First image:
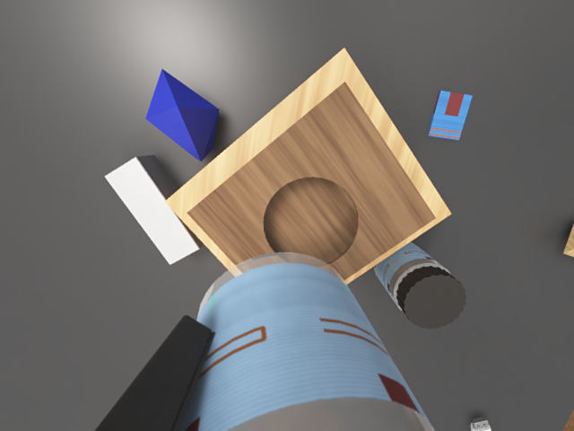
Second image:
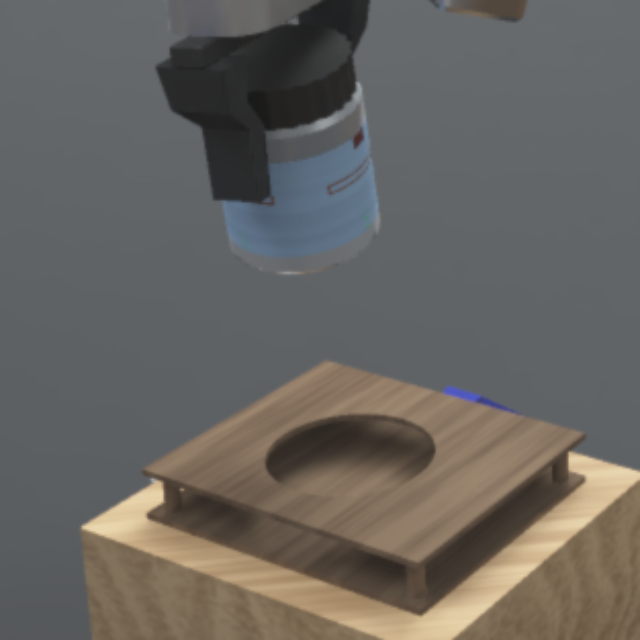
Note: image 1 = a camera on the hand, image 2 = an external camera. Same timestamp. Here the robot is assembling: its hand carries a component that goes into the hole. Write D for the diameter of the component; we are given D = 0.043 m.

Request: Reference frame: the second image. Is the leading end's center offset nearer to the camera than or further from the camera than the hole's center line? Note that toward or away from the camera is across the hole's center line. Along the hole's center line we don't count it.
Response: Further
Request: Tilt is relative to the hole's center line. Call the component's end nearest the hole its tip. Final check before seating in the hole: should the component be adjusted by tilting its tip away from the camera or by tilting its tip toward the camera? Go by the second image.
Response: It should be adjusted by tilting its tip 10° toward the camera.
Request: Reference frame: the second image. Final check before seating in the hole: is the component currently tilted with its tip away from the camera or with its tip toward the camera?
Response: It is tilted with its tip 10° away from the camera.
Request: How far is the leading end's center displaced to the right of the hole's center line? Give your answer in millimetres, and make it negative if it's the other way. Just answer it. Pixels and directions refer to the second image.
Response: -9.1
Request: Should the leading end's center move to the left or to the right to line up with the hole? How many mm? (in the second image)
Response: Right, 9.1 mm
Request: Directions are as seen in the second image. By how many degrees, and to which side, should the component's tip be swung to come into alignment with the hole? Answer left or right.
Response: 5 degrees, left
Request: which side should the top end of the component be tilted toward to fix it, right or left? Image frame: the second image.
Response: right
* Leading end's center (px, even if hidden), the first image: (277, 314)
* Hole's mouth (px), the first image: (310, 224)
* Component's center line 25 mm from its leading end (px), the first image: (293, 407)
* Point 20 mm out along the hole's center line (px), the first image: (315, 238)
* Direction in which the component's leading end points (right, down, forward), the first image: [-0.16, -0.36, 0.92]
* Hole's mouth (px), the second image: (350, 453)
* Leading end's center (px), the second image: (306, 236)
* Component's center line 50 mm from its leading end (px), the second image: (281, 84)
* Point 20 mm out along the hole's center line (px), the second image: (347, 391)
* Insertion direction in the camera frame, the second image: [0.01, 0.96, 0.29]
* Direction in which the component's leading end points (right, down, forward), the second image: [0.05, 0.88, 0.47]
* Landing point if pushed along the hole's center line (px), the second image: (318, 433)
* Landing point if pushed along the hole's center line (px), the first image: (281, 236)
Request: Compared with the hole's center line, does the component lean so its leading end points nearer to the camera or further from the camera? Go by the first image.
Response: Nearer
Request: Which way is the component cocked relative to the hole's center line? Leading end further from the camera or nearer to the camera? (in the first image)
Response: Nearer
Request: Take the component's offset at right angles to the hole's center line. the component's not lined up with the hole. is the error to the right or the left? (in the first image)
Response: to the left
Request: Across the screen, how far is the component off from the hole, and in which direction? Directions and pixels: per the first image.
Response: 16.1 mm to the left
